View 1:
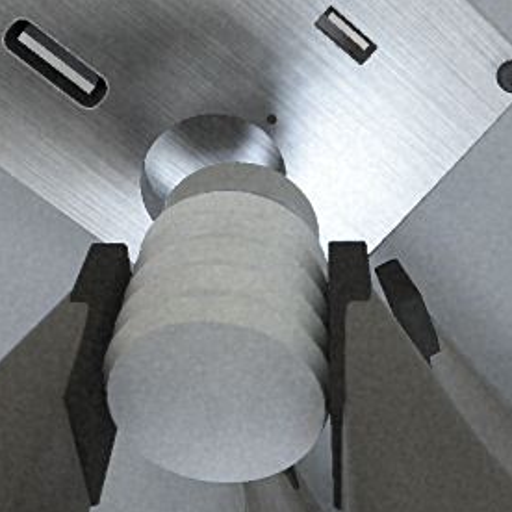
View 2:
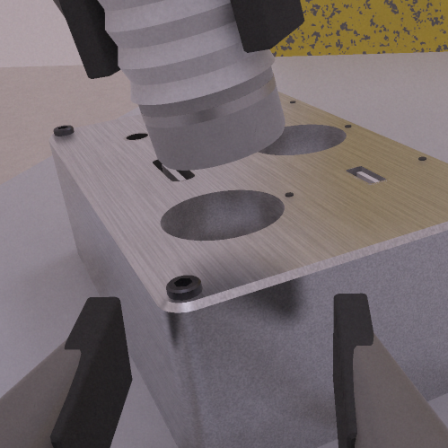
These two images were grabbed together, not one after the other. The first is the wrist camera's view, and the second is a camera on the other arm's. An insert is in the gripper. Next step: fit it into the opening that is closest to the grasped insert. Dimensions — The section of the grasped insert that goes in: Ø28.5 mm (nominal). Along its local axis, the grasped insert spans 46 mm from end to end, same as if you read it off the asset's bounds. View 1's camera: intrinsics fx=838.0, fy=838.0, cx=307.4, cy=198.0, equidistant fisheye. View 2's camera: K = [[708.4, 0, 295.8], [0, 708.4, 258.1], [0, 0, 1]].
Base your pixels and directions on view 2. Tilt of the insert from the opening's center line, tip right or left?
right
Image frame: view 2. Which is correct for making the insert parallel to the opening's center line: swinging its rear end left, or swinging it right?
right
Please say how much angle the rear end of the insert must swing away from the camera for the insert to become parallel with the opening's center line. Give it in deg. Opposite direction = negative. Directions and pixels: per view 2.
0
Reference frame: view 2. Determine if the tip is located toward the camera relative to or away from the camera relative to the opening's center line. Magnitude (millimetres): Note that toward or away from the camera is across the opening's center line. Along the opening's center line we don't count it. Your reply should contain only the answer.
toward, 3.7 mm
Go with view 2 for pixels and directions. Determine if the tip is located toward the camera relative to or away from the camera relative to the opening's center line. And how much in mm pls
toward, 3.7 mm
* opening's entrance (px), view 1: (213, 184)
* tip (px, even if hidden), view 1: (239, 231)
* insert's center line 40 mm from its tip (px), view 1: (219, 377)
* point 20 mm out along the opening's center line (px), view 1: (216, 227)
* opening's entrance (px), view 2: (222, 213)
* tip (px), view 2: (222, 143)
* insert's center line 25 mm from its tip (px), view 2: (187, 26)
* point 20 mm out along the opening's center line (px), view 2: (209, 129)
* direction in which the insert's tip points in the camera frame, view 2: [0.24, 0.85, 0.47]
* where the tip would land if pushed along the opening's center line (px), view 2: (233, 218)
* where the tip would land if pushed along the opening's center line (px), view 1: (234, 193)
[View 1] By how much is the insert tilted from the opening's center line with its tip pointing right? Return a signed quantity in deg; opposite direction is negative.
8
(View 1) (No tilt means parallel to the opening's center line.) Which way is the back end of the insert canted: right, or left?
It's canted left.
